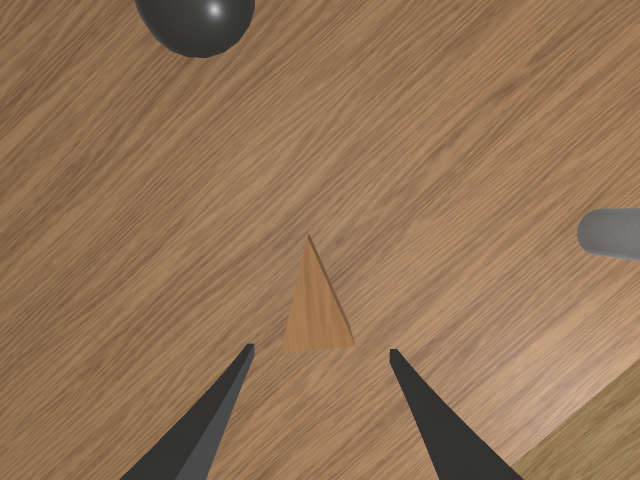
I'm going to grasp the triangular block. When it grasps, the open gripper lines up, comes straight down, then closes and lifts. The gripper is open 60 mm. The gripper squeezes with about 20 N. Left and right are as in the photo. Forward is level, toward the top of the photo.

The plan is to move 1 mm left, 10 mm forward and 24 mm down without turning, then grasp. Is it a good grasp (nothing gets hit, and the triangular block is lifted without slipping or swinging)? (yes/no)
no
